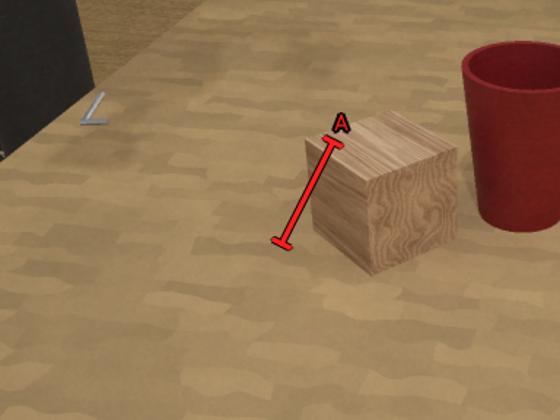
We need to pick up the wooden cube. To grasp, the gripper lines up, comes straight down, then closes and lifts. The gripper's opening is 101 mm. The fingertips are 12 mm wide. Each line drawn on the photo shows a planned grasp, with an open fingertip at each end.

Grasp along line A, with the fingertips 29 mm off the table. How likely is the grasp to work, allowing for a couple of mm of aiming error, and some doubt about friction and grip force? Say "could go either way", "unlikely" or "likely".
unlikely
